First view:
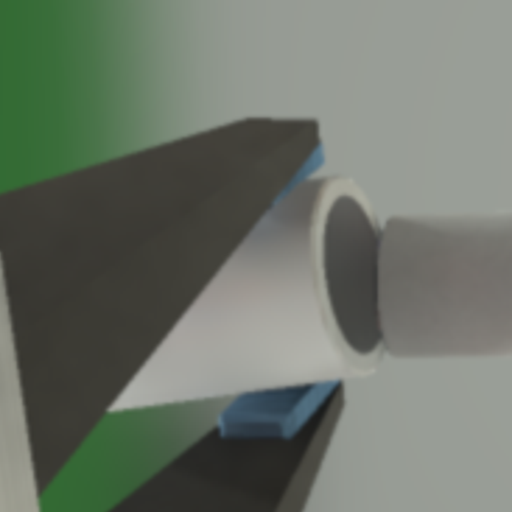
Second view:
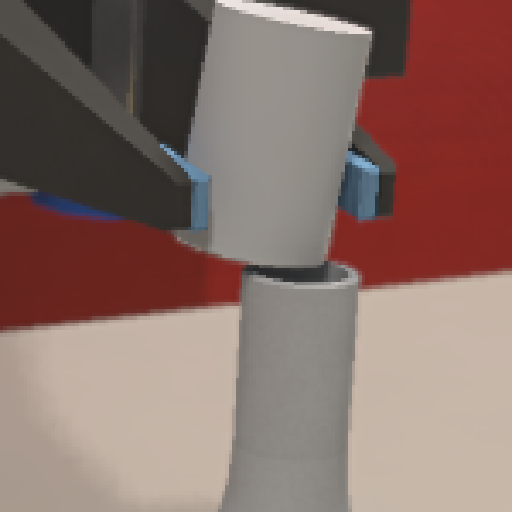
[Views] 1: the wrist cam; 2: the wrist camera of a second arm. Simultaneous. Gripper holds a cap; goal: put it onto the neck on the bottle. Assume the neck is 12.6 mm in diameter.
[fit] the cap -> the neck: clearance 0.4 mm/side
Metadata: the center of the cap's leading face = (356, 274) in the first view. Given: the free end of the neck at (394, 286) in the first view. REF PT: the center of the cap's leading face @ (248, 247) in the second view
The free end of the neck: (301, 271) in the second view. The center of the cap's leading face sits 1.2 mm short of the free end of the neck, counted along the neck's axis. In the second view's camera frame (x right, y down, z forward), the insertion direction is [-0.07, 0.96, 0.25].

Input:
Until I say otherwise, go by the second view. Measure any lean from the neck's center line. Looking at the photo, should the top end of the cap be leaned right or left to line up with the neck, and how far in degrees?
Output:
Left, 8°
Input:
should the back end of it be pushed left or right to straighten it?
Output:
left
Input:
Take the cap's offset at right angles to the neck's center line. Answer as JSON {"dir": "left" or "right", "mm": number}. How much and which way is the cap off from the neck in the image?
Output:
{"dir": "left", "mm": 5.9}
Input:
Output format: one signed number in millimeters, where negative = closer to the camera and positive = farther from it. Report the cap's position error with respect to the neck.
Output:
4.4
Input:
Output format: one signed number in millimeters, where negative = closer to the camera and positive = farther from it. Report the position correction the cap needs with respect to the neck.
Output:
-4.4
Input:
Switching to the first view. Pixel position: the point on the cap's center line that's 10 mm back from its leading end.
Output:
(241, 291)
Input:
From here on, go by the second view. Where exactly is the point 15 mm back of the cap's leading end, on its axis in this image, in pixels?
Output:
(275, 111)
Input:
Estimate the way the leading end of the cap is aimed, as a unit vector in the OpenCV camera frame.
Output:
[-0.21, 0.95, 0.22]
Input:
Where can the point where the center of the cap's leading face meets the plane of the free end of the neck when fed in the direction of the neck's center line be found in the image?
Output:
(247, 258)
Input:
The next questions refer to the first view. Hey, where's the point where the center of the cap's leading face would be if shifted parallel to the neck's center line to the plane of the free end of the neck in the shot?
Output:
(370, 274)
